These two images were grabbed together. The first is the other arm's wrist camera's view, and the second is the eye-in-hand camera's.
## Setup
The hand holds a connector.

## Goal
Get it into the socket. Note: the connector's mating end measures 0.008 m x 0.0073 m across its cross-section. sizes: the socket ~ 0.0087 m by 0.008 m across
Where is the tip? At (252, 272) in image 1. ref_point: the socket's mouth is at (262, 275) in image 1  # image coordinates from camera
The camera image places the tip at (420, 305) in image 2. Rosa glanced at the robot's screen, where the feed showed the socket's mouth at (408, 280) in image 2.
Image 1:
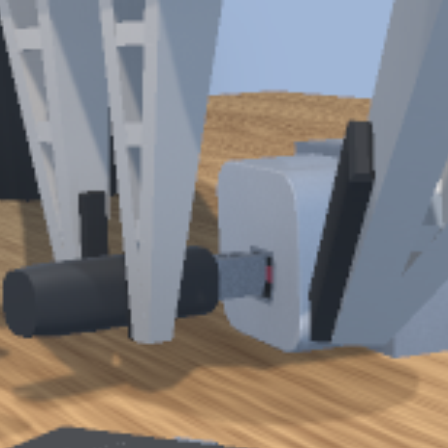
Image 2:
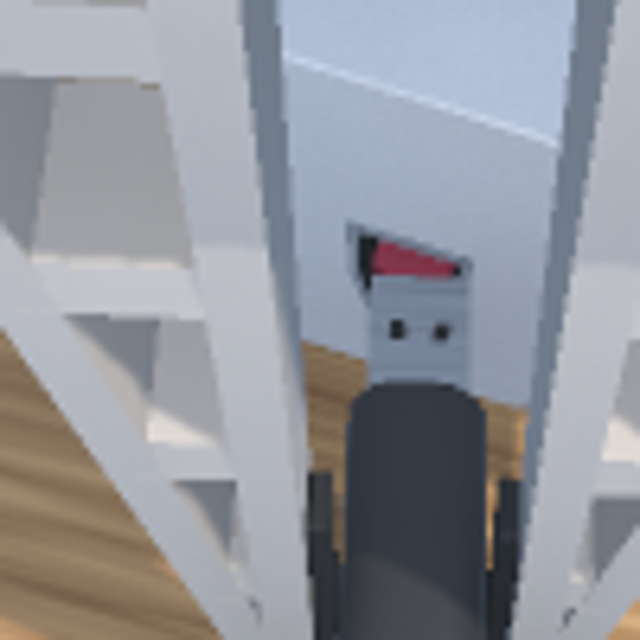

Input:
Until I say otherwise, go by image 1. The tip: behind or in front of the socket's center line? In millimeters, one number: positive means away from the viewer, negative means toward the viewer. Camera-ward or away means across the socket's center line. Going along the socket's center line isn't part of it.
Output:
-2

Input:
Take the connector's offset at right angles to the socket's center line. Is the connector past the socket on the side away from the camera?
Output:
No

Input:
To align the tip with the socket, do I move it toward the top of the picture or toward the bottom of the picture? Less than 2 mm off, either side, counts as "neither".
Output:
neither

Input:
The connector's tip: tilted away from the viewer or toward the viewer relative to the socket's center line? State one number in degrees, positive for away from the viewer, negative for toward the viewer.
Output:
17

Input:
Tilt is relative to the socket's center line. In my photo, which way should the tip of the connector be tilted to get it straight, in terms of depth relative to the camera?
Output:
Toward the camera

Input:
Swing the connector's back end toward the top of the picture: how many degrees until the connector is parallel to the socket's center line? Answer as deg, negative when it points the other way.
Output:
1
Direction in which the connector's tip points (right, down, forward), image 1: [0.76, -0.18, 0.62]
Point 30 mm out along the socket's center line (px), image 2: (285, 578)
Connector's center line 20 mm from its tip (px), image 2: (414, 511)
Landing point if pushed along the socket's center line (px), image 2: (430, 279)
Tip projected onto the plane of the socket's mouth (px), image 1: (266, 271)
